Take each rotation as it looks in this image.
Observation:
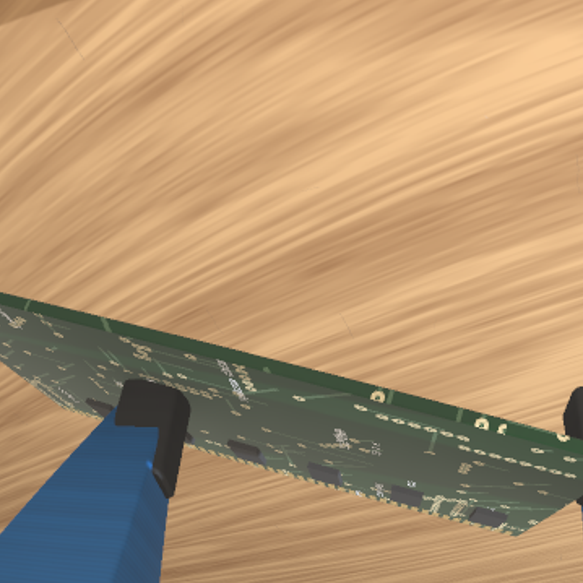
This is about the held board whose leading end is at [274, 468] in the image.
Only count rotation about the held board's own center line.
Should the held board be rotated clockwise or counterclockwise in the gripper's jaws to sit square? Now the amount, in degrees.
counterclockwise, 14.4 degrees
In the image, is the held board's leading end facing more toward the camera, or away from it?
away
